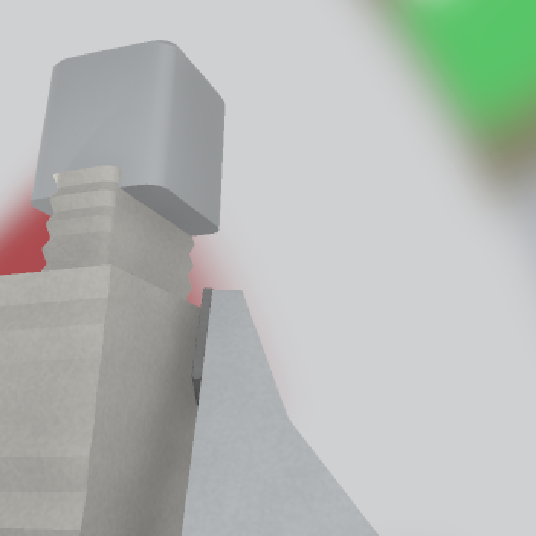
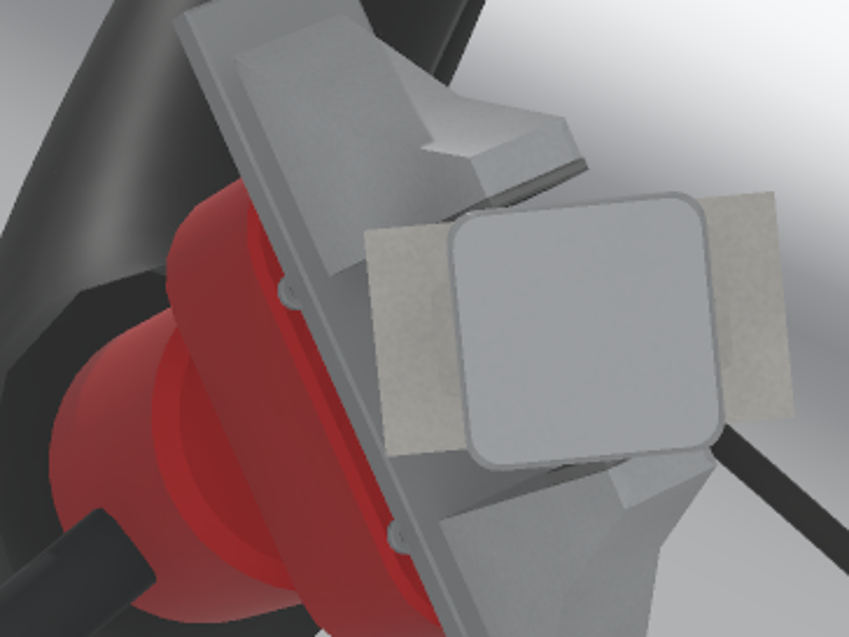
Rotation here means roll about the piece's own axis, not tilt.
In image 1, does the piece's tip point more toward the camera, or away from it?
away
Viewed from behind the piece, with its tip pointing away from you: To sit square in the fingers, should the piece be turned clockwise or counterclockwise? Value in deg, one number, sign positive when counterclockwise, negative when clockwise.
-18
